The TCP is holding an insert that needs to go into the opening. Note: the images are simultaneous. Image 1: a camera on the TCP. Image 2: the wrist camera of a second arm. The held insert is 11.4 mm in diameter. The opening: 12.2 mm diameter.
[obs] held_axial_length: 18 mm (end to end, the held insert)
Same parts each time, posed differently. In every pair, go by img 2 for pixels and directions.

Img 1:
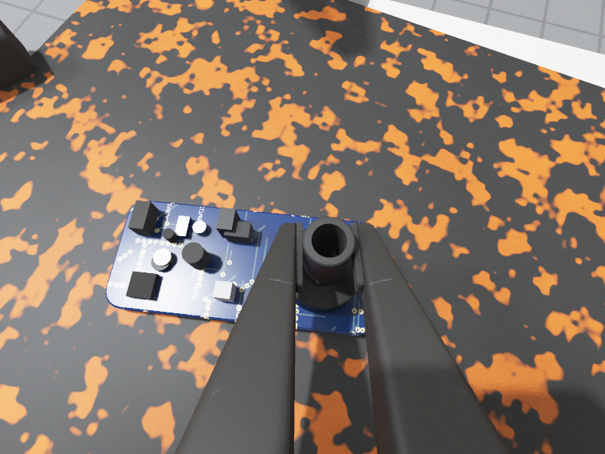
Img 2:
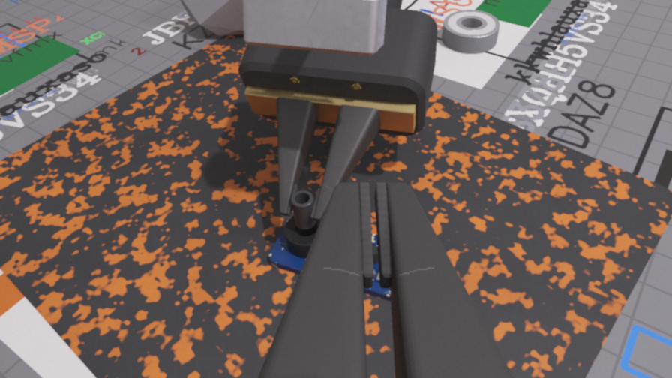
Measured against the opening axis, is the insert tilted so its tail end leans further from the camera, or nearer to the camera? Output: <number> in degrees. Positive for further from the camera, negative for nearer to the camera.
0.0
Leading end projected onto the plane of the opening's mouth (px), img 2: (306, 227)

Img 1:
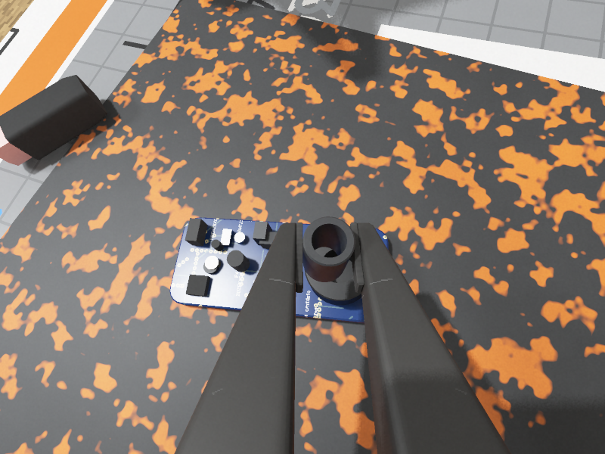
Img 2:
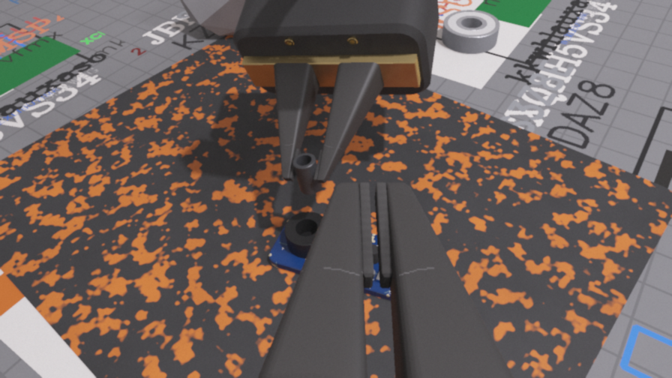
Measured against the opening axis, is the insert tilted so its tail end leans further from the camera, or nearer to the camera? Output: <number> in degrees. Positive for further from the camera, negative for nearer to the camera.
+2.8
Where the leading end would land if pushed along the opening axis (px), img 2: (315, 221)

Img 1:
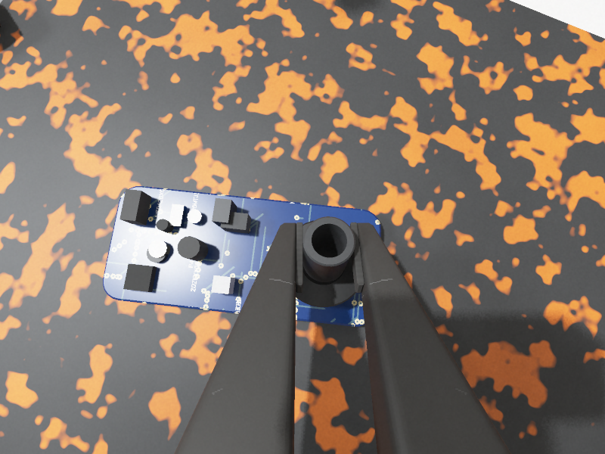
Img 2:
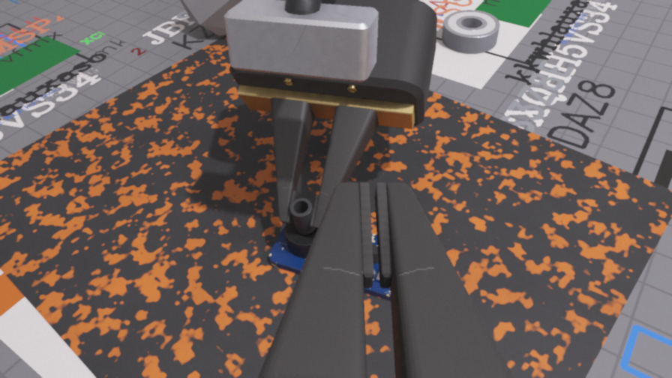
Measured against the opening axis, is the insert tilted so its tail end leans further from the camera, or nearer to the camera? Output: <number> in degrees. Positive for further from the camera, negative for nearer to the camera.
-8.9
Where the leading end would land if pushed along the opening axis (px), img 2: (306, 227)

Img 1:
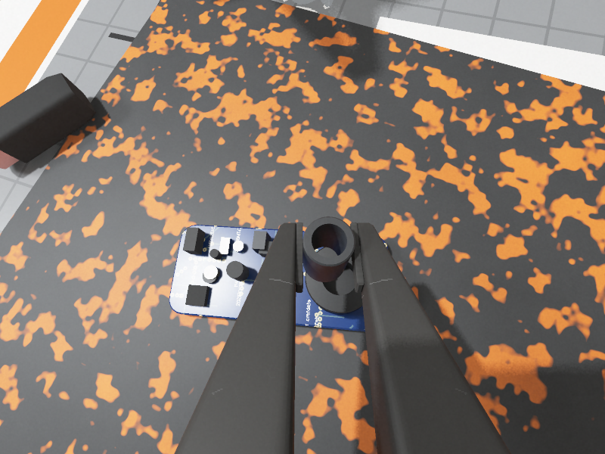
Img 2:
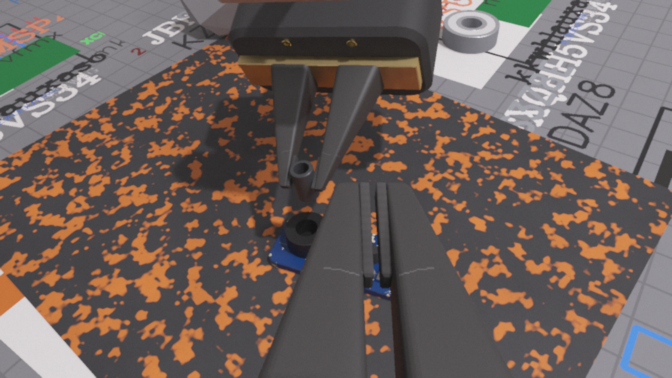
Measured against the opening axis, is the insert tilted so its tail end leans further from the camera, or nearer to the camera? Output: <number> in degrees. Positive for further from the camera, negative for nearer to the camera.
-0.7
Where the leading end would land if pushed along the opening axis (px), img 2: (313, 229)
